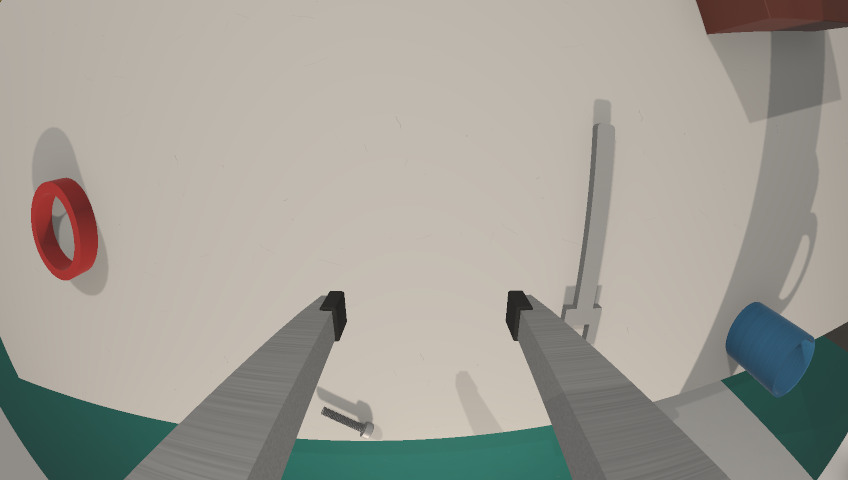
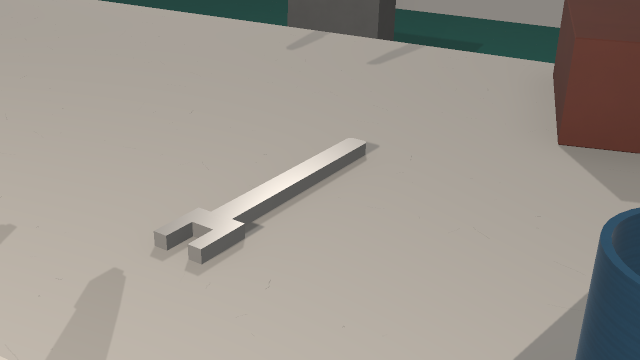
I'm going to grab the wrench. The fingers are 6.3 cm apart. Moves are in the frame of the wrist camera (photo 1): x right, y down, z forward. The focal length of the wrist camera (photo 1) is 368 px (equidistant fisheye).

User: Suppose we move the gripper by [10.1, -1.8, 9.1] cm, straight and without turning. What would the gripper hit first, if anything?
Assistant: Nothing

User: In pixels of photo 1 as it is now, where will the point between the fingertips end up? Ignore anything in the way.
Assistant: [576, 252]

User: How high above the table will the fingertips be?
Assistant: 1.7 cm

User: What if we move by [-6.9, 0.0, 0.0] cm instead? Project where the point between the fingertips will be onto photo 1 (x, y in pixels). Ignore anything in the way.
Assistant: [260, 303]

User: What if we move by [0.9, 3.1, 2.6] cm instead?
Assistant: [445, 362]

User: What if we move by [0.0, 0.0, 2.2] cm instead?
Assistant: [426, 298]

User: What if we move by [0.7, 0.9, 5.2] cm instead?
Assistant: [439, 306]

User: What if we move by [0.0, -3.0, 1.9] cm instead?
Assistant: [426, 230]

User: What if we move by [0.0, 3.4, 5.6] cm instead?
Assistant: [425, 349]

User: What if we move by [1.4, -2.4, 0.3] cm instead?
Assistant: [460, 246]

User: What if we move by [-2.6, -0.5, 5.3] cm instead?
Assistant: [377, 280]
